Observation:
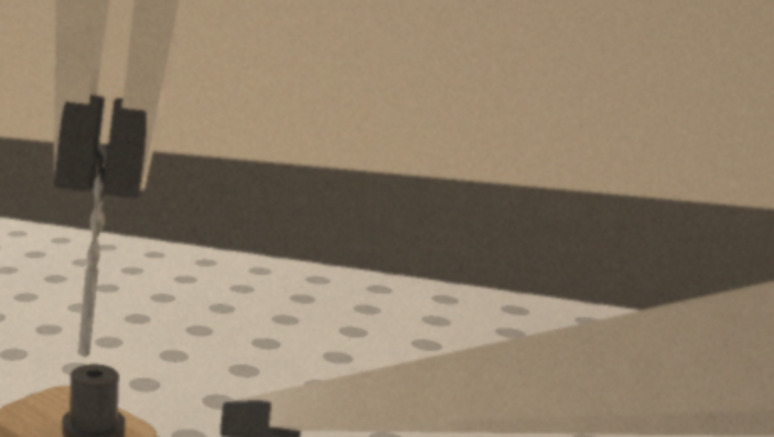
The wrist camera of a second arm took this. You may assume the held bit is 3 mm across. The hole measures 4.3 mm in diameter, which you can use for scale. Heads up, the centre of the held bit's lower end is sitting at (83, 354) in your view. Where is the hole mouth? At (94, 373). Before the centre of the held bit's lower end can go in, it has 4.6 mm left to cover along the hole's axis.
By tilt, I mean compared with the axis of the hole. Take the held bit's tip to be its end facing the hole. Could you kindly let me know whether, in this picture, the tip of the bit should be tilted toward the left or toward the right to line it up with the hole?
The tip should be tilted toward the right.

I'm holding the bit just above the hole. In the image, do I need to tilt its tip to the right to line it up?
Yes

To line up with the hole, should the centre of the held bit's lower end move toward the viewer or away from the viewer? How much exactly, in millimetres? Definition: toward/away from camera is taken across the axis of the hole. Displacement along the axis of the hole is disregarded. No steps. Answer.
toward, 1.0 mm
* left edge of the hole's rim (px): (85, 373)
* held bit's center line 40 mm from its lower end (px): (100, 185)
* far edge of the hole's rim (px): (94, 370)
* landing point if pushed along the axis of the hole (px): (83, 371)
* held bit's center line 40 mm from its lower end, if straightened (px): (85, 183)
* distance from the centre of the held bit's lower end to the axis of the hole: 2.9 mm
